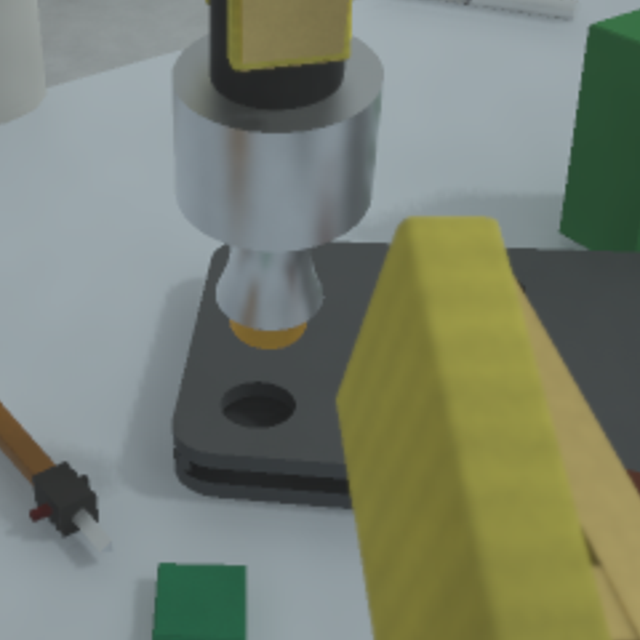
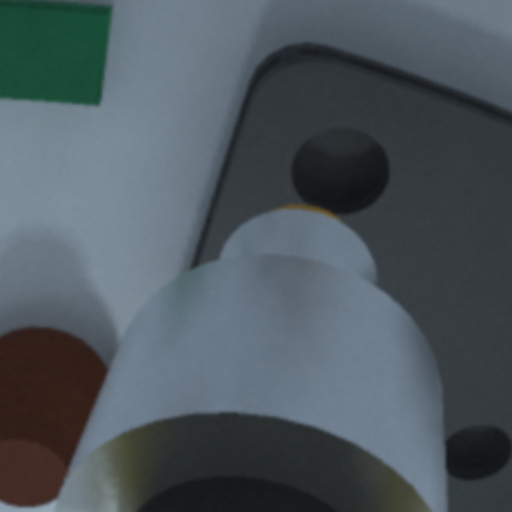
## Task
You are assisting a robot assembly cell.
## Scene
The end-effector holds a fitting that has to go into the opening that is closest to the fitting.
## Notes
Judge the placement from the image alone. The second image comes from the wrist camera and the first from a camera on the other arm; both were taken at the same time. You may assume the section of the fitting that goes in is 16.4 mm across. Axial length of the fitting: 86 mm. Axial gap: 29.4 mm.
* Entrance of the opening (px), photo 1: x=257, y=404
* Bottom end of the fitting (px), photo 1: x=268, y=323
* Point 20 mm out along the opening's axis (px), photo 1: x=257, y=335
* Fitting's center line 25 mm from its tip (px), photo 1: x=271, y=234
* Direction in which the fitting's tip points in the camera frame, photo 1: [0.09, 0.74, 0.67]
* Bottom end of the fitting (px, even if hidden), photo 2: x=301, y=251
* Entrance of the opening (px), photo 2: x=340, y=172
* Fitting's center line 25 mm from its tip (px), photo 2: x=286, y=342
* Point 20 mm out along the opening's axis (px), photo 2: x=355, y=221
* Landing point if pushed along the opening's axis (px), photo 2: x=287, y=174
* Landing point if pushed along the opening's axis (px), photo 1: x=268, y=429
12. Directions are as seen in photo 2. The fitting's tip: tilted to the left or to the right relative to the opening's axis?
Right
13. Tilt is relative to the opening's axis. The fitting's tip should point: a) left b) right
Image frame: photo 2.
a
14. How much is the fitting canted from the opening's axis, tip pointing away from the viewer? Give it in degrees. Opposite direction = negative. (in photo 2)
3
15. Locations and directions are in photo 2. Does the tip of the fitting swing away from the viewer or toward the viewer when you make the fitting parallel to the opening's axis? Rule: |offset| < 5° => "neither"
neither
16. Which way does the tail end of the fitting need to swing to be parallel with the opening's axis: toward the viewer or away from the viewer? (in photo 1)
Away
